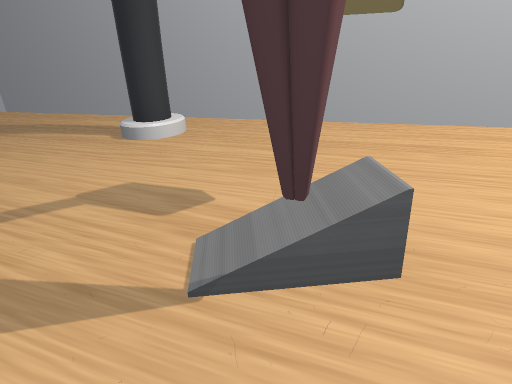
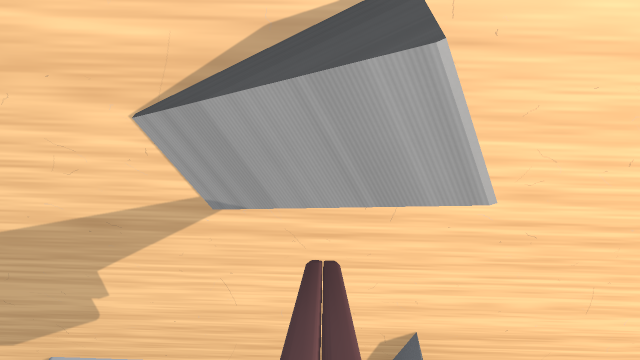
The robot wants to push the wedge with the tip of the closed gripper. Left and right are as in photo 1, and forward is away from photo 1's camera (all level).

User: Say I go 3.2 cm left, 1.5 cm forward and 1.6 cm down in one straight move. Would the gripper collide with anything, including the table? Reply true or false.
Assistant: false
